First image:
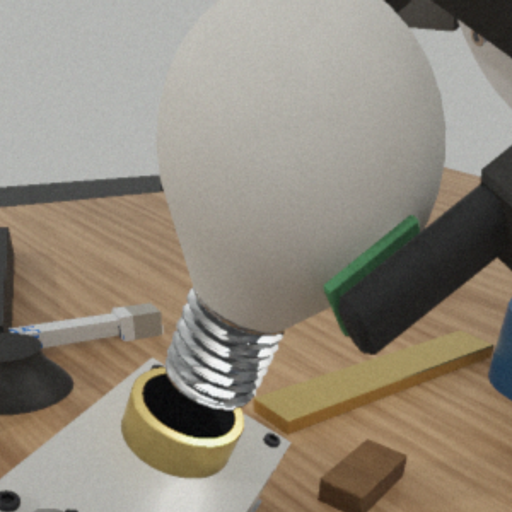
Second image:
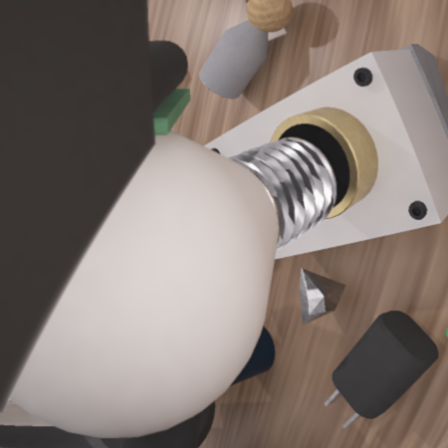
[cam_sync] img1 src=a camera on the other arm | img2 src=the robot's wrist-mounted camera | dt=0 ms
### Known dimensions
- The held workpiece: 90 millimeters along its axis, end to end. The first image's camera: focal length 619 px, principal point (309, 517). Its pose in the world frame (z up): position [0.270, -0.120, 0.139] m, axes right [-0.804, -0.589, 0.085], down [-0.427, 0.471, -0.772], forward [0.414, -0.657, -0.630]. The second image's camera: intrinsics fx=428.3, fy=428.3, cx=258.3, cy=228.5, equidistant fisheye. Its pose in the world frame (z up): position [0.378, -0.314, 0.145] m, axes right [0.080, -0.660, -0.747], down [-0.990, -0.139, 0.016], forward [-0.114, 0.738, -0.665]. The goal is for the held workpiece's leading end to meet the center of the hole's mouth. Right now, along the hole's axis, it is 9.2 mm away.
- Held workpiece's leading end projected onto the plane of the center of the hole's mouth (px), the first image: (198, 405)
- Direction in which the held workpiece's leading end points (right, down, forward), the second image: [0.64, -0.37, 0.67]
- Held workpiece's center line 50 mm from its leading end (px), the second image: (153, 256)
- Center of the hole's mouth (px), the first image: (190, 405)
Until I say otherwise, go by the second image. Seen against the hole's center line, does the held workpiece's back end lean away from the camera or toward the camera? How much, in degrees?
0 deg
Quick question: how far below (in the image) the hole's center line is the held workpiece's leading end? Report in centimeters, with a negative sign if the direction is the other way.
0.19
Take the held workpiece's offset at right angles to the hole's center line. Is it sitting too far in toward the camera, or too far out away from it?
Too far in toward the camera
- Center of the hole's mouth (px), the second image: (309, 168)
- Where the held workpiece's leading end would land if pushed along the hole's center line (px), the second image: (317, 171)
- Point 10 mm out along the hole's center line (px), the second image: (289, 178)
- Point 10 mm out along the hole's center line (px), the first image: (201, 377)
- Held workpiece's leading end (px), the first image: (209, 379)
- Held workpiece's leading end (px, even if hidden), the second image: (299, 181)
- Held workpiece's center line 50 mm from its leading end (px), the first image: (282, 205)
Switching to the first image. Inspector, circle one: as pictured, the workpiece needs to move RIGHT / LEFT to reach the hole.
Left
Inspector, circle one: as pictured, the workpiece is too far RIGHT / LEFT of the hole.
Right
